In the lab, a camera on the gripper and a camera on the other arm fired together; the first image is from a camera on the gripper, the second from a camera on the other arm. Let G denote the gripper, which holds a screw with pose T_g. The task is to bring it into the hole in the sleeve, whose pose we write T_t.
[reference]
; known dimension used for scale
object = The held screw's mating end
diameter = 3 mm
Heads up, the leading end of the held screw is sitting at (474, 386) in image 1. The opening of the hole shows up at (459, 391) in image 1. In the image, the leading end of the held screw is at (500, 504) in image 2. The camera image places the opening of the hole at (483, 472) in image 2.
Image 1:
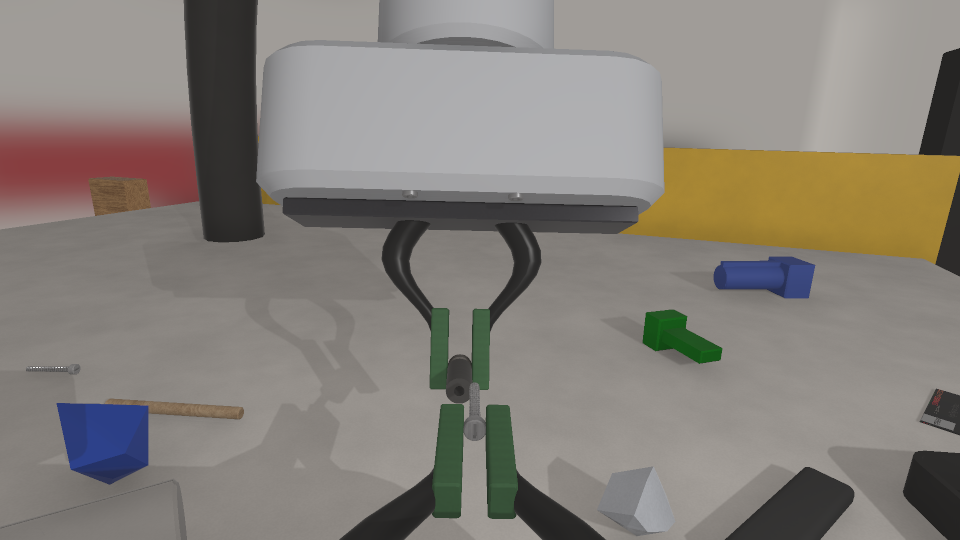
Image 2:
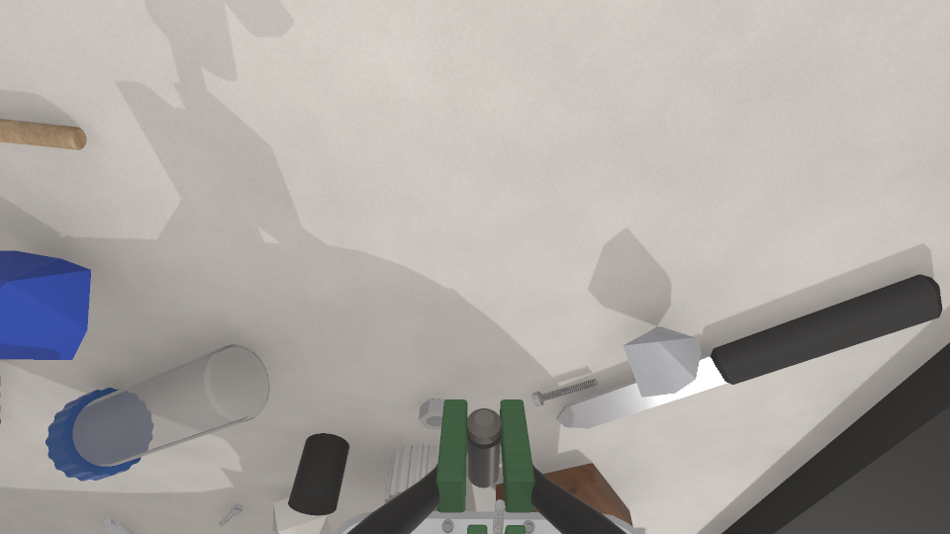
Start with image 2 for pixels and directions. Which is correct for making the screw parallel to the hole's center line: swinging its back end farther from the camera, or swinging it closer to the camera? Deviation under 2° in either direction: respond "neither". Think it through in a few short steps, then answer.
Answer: Tip at (500, 504)
10 mm back along its center line: (498, 522)
If it were straight, that would be at (499, 522)
The difference has a component of 0.3 px farther from the camera
At about 3.54 px/mm, that's 0.3 / 3.54 = 0.1 mm
Its back end leans asin(0.1 / 10) = 1° that way, so its tip points closer to the camera
Answer: neither

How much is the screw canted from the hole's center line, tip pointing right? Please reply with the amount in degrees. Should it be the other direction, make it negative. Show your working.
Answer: Tip at (500, 504)
10 mm back along its center line: (498, 522)
If it were straight, that would be at (499, 522)
The difference has a component of 0.6 px left
At about 3.52 px/mm, that's 0.6 / 3.52 = 0.2 mm
Its back end leans asin(0.2 / 10) = 1° that way, so its tip points right
Answer: 1

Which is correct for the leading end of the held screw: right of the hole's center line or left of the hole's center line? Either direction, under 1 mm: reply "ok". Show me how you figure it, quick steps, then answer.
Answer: Tip at (500, 504), hole at (483, 472)
Gap along the axis ≈ 7.5 mm
Pushed straight in, it lands at (500, 489)
Its miss has a component of 18.1 px right
Scale that way ≈ 3.74 px/mm
Offset = 18.1 / 3.74 = 4.8 mm
Answer: Right

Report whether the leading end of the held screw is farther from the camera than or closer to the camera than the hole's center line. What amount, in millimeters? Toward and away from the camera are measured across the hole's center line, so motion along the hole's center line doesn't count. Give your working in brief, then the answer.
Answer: Image 2: tip at (500, 504), hole at (483, 472)
Image 1: tip at (474, 386), hole at (459, 391)
Let g be the gap along the axis, d the offset away from image 2's camera, and s the offset to the right in image 2
s ≈ 4.8 mm
In image 2 it looks 7.8 mm out along the axis: 0.51 g - 0.86 d + 0.03 s = 7.8
In image 1 it looks -1.3 mm out along the axis: 0.4 g + 0.91 d - 0.06 s = -1.3
Solving: g = 7.5 mm, d = -4.4 mm
Answer: 4.4 mm closer

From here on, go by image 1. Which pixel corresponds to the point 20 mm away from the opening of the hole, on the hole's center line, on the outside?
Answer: (458, 421)

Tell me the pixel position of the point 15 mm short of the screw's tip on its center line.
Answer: (474, 409)

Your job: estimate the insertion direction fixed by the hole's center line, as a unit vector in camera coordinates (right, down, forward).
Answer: [-0.03, -0.17, 0.98]

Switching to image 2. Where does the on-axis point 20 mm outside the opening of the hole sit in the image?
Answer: (482, 510)

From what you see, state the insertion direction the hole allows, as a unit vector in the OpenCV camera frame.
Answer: [0.00, -0.81, -0.59]

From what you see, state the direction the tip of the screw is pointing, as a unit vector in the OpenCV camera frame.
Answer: [0.02, -0.80, -0.60]

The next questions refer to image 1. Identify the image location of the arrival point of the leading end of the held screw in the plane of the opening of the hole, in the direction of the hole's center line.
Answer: (474, 377)
